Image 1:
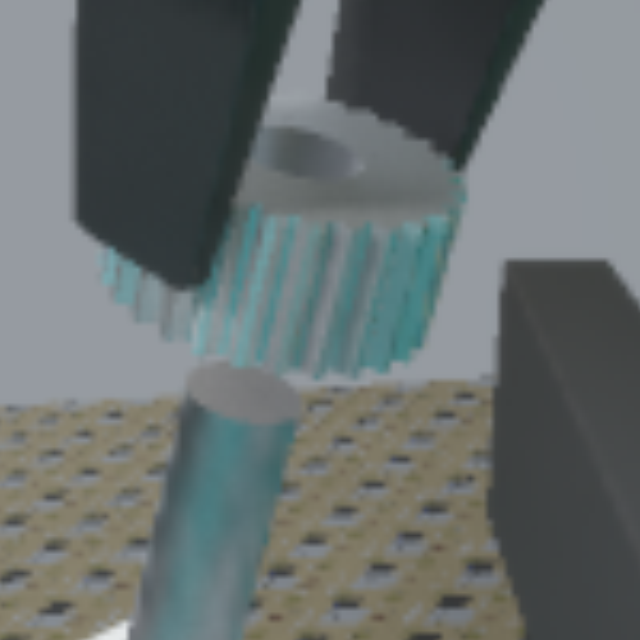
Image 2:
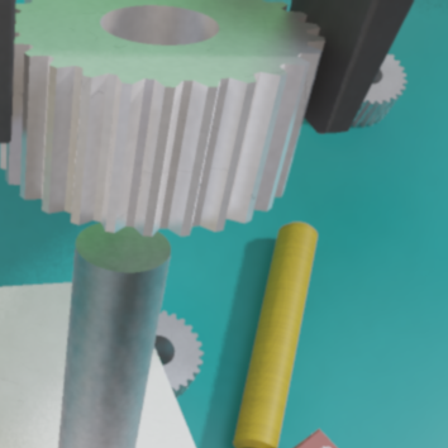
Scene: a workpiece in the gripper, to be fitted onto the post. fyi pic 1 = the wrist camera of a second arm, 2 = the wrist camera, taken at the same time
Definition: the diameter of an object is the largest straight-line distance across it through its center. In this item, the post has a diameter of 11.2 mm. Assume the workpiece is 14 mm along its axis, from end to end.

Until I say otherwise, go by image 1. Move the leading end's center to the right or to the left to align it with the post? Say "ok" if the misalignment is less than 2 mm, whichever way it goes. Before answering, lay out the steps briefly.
Leading end at [263, 293], post at [244, 392]
Gap along the axis ≈ 10.7 mm
Pushed straight on, it lands at [239, 393]
Its miss has a component of 4.6 px to the left
Scale that way ≈ 10.77 px/mm
Offset = 4.6 / 10.77 = 0.4 mm
So: ok
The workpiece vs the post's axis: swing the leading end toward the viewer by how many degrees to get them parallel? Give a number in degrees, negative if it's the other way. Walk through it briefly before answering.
Leading end at [263, 293]
10 mm back along its center line: [287, 195]
If it were straight, that would be at [287, 195]
The difference has a component of 0.0 px away from the viewer
At about 4.36 px/mm, that's 0.0 / 4.36 = 0.0 mm
Its back end leans asin(0.0 / 10) = 0° that way
So: 0
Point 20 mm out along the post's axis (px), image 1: [290, 202]
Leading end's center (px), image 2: [140, 161]
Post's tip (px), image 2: [123, 245]
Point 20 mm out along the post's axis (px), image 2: [145, 76]
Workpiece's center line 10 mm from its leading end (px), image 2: [153, 69]
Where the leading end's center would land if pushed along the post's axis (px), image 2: [128, 245]
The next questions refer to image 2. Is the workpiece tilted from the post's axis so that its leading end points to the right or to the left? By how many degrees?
0°
